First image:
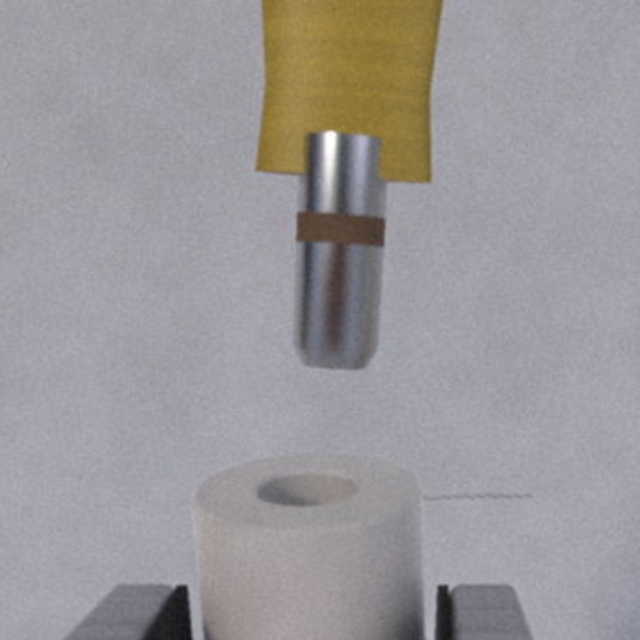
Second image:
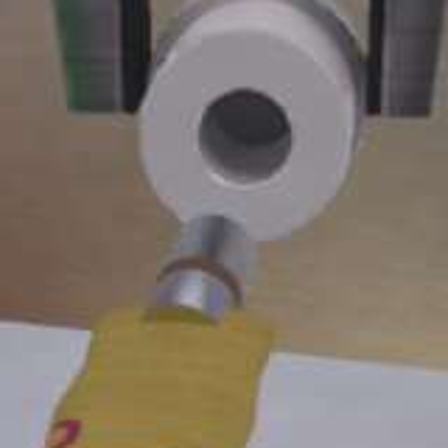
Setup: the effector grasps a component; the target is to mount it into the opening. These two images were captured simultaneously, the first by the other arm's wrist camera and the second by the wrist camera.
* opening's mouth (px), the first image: (307, 487)
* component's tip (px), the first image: (334, 366)
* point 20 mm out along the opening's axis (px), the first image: (294, 238)
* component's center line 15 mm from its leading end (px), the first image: (343, 184)
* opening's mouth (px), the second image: (244, 138)
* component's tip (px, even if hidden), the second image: (216, 246)
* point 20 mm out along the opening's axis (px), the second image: (226, 195)
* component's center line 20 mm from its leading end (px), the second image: (176, 355)
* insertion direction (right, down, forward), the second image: [0.09, -0.43, 0.90]
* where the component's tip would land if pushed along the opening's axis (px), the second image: (224, 220)
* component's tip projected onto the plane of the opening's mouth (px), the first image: (338, 459)
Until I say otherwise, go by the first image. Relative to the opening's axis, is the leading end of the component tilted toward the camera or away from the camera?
toward
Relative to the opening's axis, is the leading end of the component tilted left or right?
left
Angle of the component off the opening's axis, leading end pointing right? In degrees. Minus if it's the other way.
-5
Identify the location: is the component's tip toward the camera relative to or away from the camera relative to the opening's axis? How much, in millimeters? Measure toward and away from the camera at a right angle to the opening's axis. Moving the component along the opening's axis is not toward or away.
away, 7.0 mm
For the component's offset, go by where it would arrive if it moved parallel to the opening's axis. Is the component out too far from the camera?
Yes
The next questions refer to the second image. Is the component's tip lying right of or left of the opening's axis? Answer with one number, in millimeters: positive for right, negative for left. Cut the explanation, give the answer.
-1.7
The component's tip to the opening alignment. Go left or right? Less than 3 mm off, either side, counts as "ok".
ok
